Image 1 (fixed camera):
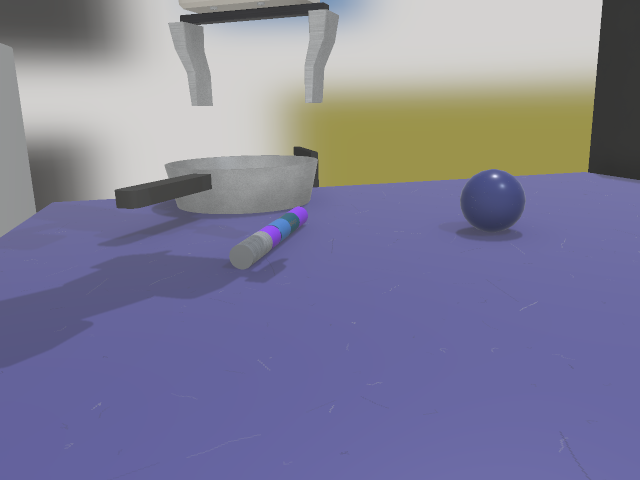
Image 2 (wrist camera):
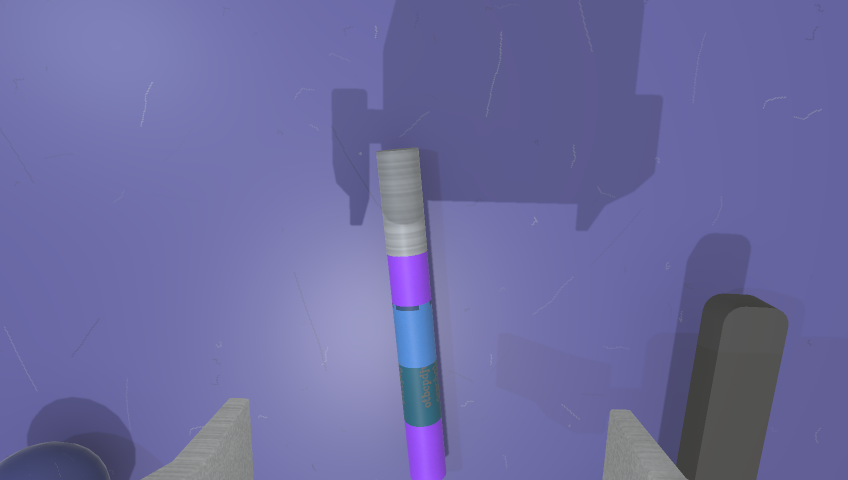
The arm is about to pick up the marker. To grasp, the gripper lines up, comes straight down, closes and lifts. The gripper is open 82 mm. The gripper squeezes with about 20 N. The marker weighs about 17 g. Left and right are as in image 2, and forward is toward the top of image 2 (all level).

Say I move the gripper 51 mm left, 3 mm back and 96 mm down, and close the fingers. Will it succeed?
No
